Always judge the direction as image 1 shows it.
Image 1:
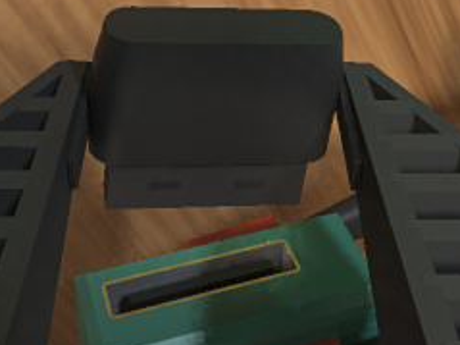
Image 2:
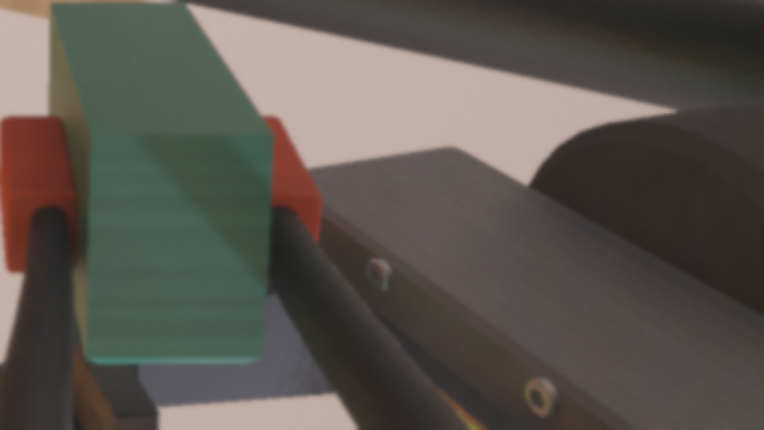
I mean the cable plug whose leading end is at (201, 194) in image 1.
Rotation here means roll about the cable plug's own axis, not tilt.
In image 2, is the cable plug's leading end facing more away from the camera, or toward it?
toward
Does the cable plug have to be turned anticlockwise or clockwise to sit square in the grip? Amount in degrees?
clockwise, 9°
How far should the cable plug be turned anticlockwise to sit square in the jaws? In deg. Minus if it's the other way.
-9
